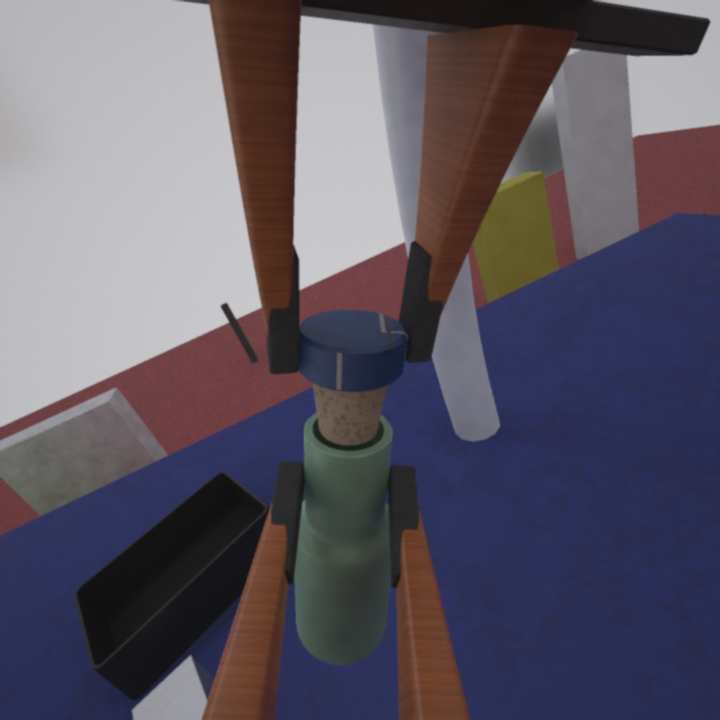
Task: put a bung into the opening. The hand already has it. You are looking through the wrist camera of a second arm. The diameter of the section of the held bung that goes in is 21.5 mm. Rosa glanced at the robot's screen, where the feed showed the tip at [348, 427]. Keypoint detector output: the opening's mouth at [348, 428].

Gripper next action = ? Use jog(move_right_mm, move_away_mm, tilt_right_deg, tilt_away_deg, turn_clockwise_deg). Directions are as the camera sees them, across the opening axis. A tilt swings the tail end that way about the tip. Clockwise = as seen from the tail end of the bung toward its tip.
jog(0.0, 0.0, 0, 0, 0)
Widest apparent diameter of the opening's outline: 72 px
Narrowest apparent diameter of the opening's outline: 42 px
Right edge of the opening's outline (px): [384, 429]
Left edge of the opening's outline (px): [312, 426]
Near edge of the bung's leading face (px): [347, 445]
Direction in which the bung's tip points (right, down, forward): [-0.04, 0.90, 0.43]
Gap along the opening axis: 0.3 mm
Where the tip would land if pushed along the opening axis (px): [348, 428]
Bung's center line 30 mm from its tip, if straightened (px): [351, 335]
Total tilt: 0°
